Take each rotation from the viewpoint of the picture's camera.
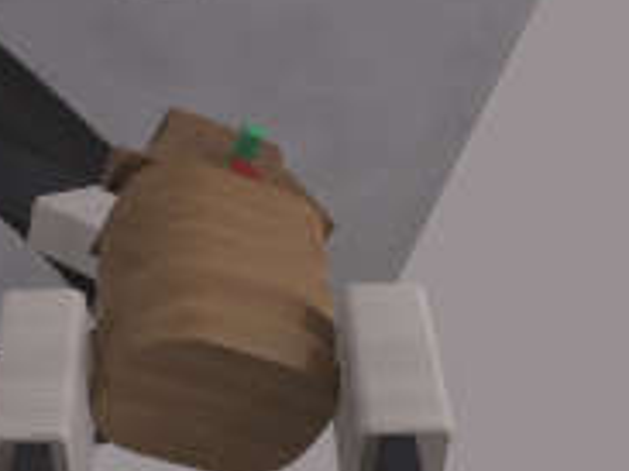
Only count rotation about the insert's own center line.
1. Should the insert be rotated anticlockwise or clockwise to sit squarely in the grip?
anticlockwise

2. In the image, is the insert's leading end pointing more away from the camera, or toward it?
away
